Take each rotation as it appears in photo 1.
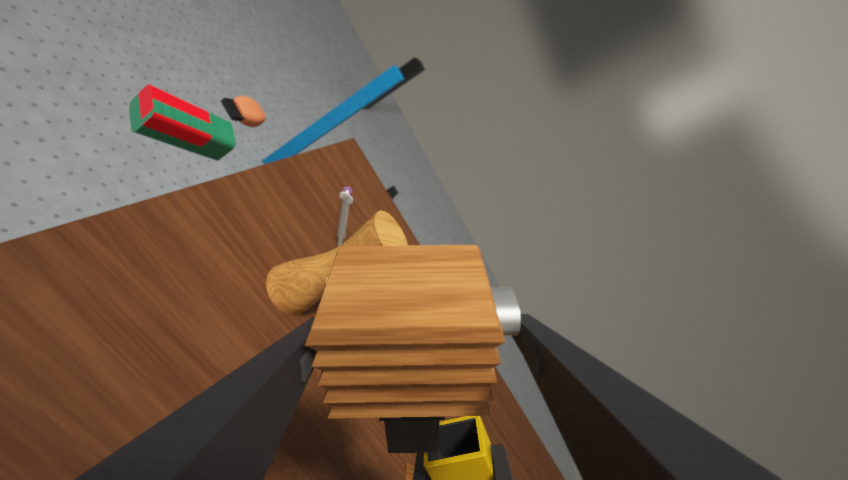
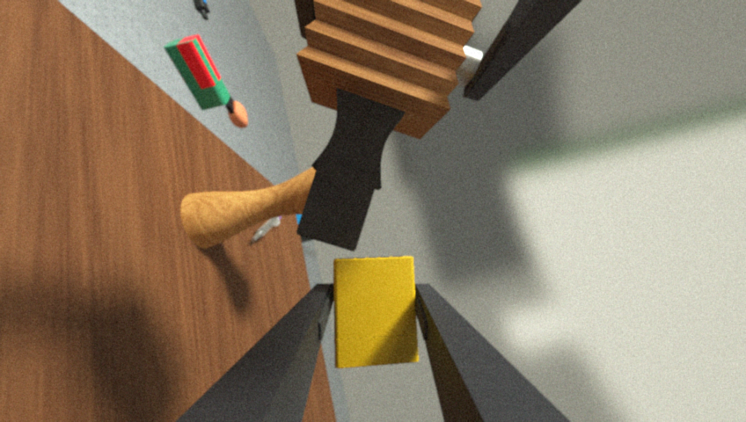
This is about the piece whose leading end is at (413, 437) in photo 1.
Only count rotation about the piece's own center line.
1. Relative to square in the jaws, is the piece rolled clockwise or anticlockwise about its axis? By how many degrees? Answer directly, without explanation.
0°
